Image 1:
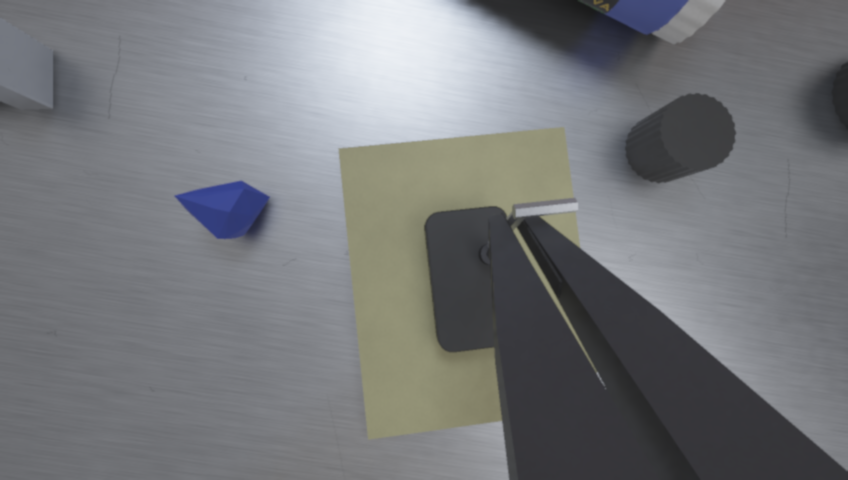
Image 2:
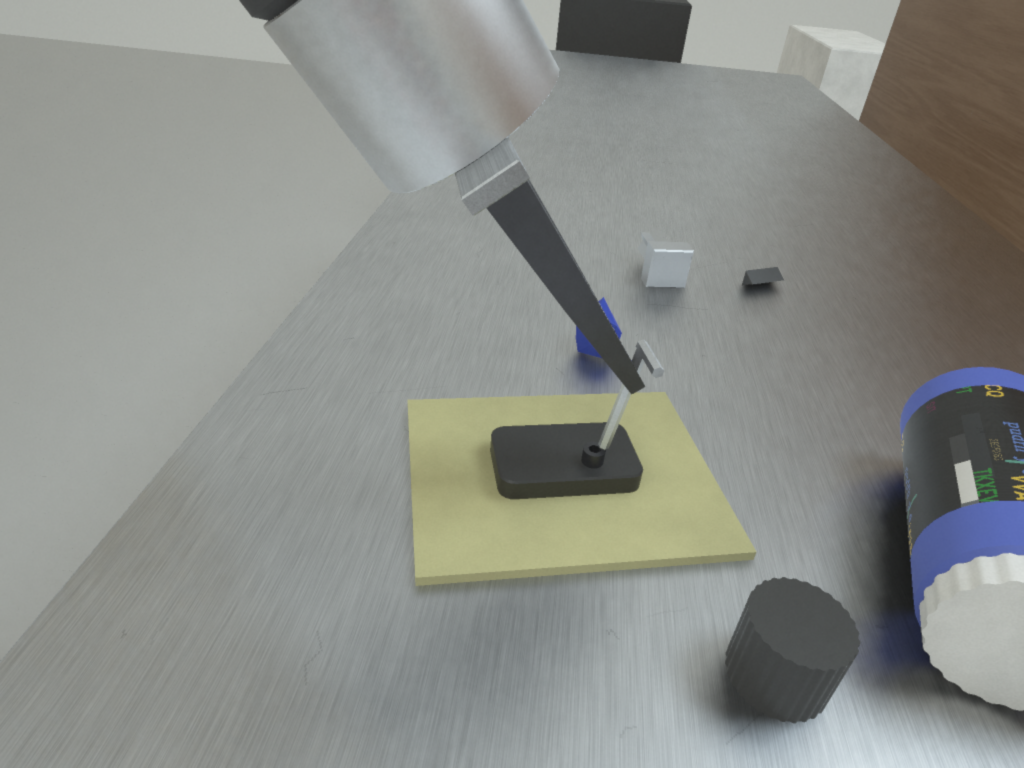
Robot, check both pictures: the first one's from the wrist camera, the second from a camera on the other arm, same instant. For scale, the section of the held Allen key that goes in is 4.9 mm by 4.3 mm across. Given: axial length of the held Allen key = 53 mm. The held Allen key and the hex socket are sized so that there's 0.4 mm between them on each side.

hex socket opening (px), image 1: (492, 253)
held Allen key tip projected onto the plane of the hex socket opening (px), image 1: (491, 245)
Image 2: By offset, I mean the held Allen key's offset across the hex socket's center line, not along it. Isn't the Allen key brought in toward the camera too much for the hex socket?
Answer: No
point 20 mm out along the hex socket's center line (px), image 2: (601, 412)
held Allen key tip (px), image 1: (492, 245)
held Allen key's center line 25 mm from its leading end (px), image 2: (622, 400)
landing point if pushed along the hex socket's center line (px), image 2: (602, 448)
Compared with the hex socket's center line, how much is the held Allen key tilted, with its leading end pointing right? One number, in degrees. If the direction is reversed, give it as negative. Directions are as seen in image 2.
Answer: -9
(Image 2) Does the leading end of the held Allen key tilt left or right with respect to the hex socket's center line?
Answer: left
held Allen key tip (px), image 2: (603, 446)
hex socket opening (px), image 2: (594, 448)
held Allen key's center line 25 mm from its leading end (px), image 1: (504, 230)
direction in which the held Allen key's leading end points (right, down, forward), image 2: [-0.24, 0.82, 0.52]
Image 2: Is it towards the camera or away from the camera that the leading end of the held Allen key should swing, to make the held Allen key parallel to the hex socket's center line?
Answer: away
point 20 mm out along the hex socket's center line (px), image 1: (503, 252)
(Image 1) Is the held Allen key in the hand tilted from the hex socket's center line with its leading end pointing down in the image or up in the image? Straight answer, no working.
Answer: down
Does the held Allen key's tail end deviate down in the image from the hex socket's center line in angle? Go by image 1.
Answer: no
